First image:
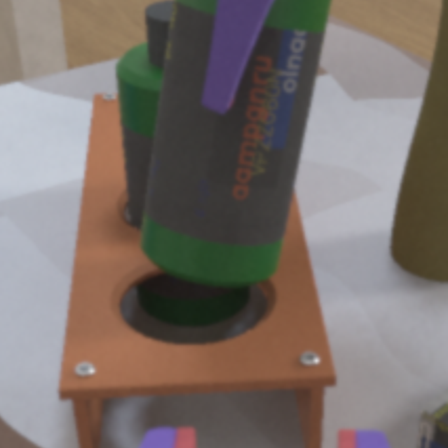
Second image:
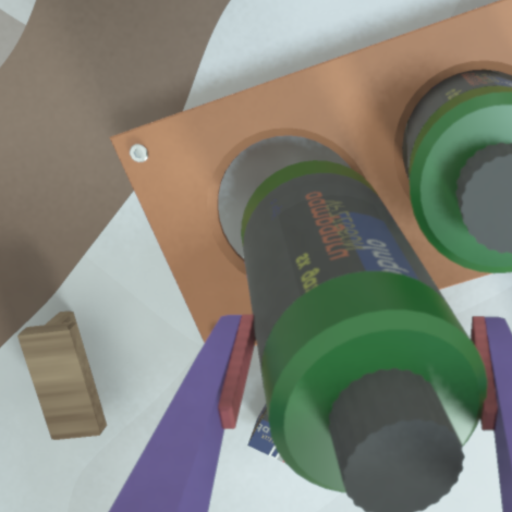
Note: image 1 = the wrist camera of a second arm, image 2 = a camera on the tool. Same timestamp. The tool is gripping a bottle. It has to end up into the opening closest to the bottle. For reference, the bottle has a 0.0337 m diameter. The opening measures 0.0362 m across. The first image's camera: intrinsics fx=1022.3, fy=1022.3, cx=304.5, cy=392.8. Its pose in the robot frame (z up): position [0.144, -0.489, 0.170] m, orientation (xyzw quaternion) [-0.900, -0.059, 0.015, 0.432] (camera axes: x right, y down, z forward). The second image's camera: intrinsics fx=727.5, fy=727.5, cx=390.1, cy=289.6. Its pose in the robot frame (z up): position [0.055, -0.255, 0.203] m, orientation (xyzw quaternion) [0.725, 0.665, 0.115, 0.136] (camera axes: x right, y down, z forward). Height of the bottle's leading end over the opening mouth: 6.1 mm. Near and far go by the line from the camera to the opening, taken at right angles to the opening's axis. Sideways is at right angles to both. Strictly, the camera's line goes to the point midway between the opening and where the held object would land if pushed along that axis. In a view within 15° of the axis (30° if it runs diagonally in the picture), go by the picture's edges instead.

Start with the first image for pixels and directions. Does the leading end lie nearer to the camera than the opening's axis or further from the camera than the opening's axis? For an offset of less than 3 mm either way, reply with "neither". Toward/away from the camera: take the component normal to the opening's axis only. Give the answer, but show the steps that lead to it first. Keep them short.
The first image: leading end at (208, 262), opening at (193, 296)
The second image: leading end at (313, 227), opening at (290, 212)
Let g be the gap along the axis, d the offset away from the first image's camera, and s the offset to the right in the first image
s ≈ 3.8 mm
In the first image it looks 8.0 mm out along the axis: 0.84 g + 0.55 d - 0.01 s = 8.0
In the second image it looks 0.3 mm out along the axis: 0.29 g - 0.72 d + 0.63 s = 0.3
Solving: g = 6.1 mm, d = 5.4 mm
Answer: Further
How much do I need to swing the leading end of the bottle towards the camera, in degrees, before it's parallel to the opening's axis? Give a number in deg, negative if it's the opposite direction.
-12
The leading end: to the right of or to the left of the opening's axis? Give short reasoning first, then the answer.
Leading end at (208, 262), opening at (193, 296)
Gap along the axis ≈ 6.1 mm
Pushed straight in, it lands at (209, 284)
Its miss has a component of 15.7 px to the right
Scale that way ≈ 4.1 px/mm
Offset = 15.7 / 4.1 = 3.8 mm
Answer: Right
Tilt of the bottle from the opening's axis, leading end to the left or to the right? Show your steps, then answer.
Leading end at (208, 262)
30 mm back along its center line: (228, 141)
If it were straight, that would be at (203, 148)
The difference has a component of 26.2 px to the right
At about 4.4 px/mm, that's 26.2 / 4.4 = 6.0 mm
Its rear end leans asin(6.0 / 30) = 12° that way, so its leading end points to the left
Answer: Left
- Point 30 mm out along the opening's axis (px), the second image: (269, 249)
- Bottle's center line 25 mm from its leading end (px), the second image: (331, 274)
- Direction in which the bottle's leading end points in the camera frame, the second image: [-0.24, -0.46, 0.86]
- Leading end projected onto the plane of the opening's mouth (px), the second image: (316, 220)
